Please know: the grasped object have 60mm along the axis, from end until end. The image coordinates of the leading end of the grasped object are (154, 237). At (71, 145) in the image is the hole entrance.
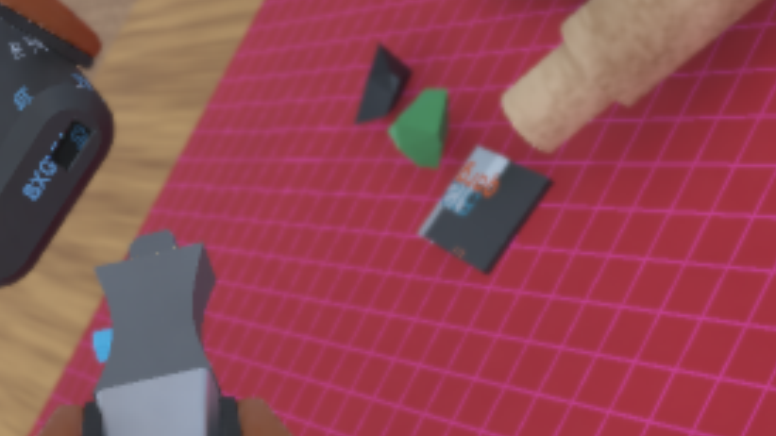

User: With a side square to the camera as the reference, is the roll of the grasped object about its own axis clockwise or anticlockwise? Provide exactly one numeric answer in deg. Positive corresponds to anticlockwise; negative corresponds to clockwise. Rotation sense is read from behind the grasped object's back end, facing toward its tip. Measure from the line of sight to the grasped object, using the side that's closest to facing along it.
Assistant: 15
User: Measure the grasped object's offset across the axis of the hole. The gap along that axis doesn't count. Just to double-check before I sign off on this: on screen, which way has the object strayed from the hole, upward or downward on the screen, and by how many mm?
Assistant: Downward, 4.8 mm
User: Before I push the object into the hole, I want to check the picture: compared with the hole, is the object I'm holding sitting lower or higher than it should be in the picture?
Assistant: lower
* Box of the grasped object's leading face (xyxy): [137, 229, 170, 246]
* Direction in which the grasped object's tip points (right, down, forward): [-0.04, -0.72, 0.69]
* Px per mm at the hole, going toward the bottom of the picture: 7.8
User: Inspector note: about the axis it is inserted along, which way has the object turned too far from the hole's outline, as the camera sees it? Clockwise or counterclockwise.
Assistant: clockwise
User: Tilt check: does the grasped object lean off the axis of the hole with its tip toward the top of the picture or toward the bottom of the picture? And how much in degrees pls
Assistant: Up, 18 degrees
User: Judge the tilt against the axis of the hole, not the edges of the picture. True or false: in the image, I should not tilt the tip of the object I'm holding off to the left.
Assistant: False
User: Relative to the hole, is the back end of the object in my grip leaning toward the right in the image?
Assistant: No
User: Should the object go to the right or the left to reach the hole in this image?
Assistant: The left
